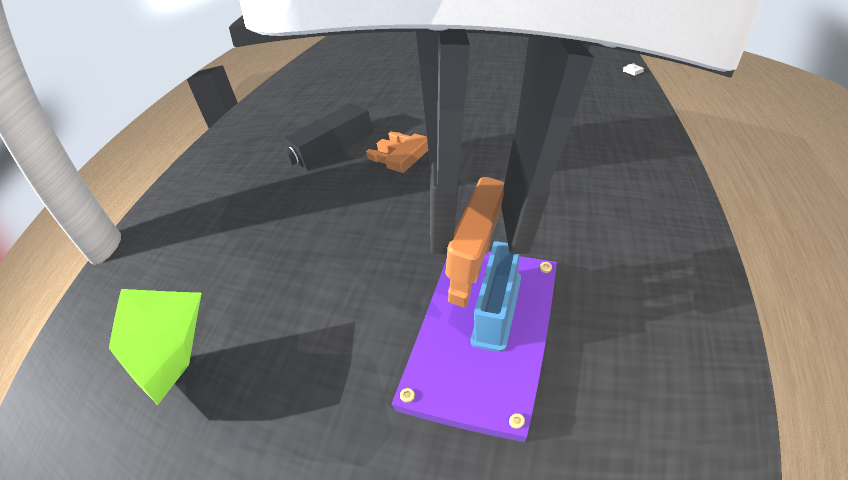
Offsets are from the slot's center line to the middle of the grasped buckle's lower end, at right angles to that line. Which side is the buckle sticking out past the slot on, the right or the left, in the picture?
left
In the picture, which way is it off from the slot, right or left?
left
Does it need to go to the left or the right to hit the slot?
right
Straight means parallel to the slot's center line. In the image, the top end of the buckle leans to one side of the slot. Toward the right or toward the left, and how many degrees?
Toward the right, 8°
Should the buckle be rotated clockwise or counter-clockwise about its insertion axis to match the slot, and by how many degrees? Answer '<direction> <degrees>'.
counter-clockwise 4
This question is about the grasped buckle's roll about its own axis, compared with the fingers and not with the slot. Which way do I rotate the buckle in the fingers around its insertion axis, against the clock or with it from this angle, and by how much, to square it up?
Against the clock, 22°
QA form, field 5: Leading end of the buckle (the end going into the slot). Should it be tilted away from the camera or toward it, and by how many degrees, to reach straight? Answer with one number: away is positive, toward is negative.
-4°
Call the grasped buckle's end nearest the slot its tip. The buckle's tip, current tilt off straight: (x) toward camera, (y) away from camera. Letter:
y
